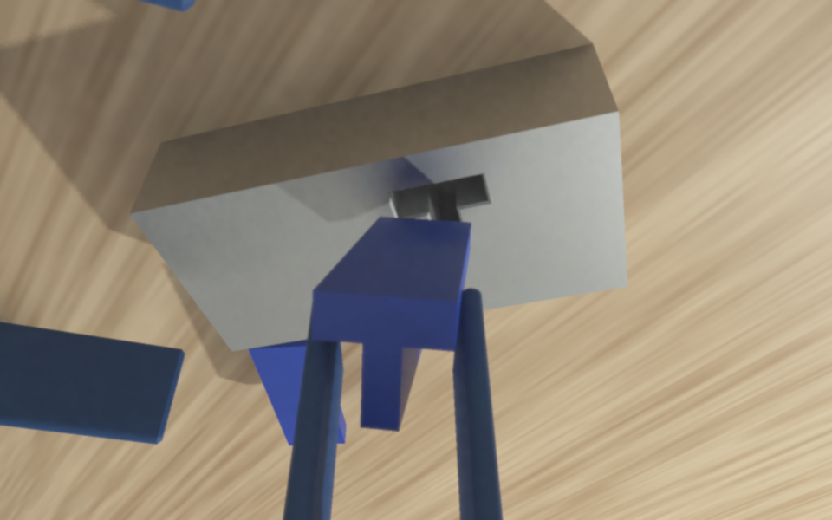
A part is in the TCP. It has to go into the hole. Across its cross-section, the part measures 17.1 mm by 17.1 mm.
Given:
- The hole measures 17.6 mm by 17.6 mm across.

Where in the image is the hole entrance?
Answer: (445, 219)

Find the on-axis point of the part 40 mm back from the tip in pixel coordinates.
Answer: (392, 339)

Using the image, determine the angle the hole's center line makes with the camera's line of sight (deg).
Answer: 42.5°

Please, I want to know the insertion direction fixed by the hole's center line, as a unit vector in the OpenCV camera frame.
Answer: [0.00, -0.71, 0.70]

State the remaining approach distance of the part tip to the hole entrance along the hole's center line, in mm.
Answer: 7.9 mm

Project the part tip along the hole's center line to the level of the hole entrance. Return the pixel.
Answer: (422, 234)

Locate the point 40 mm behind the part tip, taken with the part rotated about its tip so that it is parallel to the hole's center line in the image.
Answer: (426, 460)

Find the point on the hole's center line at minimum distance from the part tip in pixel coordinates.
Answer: (446, 248)

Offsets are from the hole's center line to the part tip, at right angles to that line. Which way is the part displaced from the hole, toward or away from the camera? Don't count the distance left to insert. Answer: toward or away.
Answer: away

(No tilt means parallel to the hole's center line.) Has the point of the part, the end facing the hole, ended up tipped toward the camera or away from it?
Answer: Away from it

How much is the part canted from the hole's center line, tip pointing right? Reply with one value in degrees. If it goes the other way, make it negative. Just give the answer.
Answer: 5.3

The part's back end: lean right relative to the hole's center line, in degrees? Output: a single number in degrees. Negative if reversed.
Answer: -5.3

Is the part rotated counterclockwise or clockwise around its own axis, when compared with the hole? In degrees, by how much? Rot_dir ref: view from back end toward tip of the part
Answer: clockwise, 15.2°
